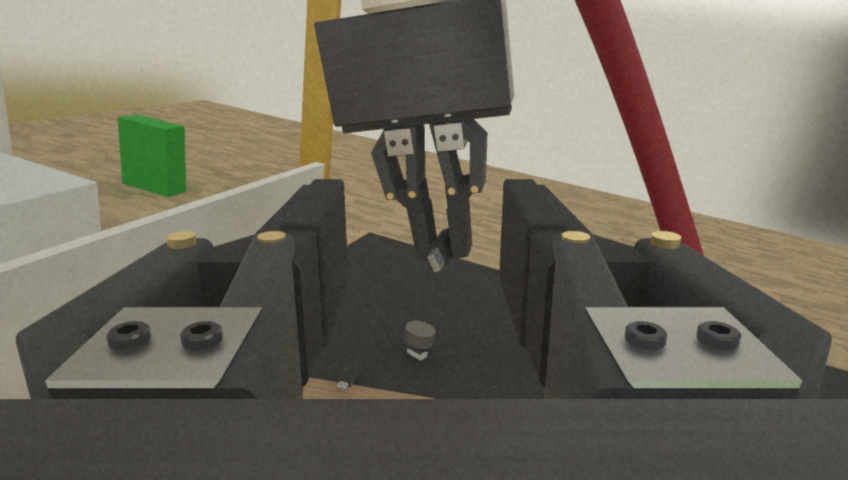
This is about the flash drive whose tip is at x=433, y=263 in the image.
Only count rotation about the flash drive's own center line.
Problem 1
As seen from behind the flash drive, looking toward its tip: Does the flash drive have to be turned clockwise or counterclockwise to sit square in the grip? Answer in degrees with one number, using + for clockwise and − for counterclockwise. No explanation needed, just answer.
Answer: -18.2
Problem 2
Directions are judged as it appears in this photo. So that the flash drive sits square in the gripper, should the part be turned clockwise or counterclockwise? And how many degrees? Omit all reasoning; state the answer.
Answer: clockwise, 18.2°
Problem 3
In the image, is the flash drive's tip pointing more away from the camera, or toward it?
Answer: toward
